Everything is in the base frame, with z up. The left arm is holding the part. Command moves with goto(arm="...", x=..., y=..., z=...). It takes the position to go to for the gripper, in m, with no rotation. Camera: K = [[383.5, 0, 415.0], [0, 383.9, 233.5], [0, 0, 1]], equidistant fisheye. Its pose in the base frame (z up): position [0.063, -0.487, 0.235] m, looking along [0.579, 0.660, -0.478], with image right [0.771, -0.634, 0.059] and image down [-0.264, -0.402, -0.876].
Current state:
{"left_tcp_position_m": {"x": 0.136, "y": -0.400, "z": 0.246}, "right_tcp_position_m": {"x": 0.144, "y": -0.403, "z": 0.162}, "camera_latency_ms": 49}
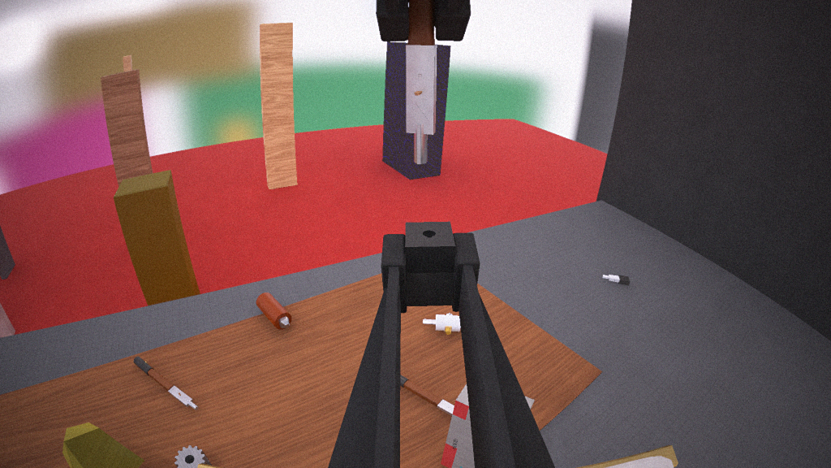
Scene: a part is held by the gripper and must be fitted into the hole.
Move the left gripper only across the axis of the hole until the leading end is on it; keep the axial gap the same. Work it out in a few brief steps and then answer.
Now at {"x": 0.136, "y": -0.400, "z": 0.246}
Move by {"x": 0.004, "y": 0.001, "z": 0.000}
x: 0.136 + 0.004 = 0.140
y: -0.400 + 0.001 = -0.399
z: 0.246 + 0.000 = 0.246
Final answer: goto(arm="left", x=0.140, y=-0.399, z=0.246)

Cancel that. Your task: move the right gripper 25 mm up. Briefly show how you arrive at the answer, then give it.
Now at {"x": 0.144, "y": -0.403, "z": 0.162}
Move by {"x": 0.000, "y": 0.000, "z": 0.025}
x: 0.144 + 0.000 = 0.144
y: -0.403 + 0.000 = -0.403
z: 0.162 + 0.025 = 0.187
Final answer: goto(arm="right", x=0.144, y=-0.403, z=0.187)
